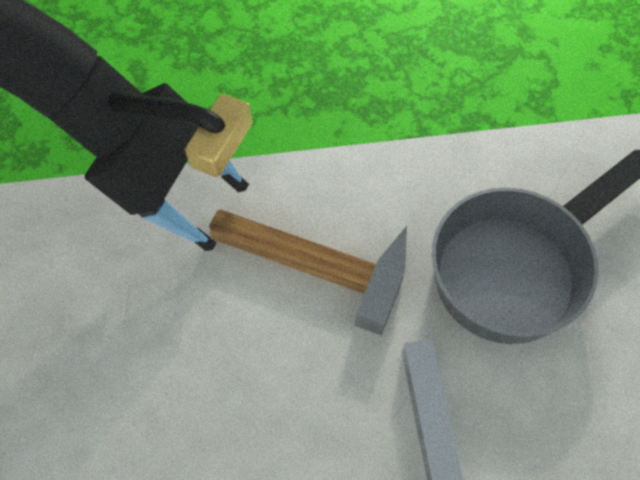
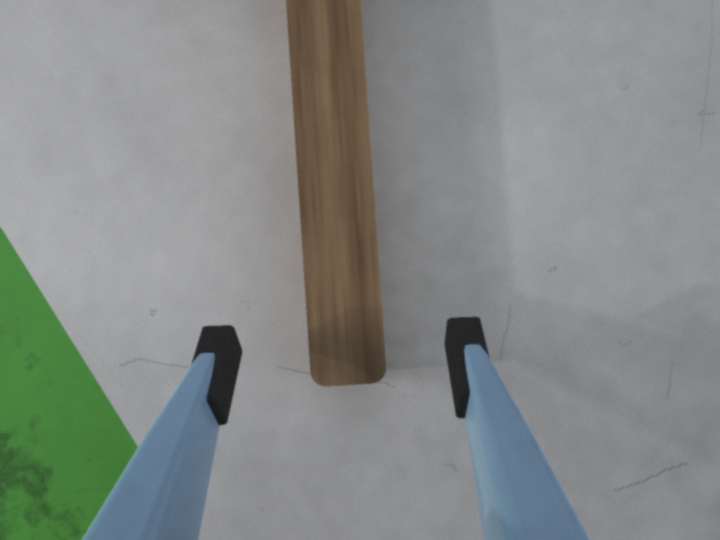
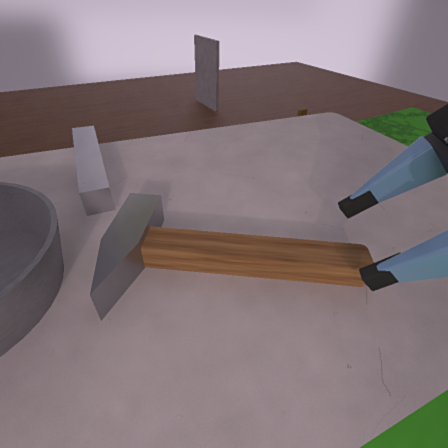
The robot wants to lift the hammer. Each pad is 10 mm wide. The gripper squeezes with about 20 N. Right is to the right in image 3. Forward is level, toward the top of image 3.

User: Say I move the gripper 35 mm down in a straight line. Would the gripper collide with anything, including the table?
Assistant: Yes
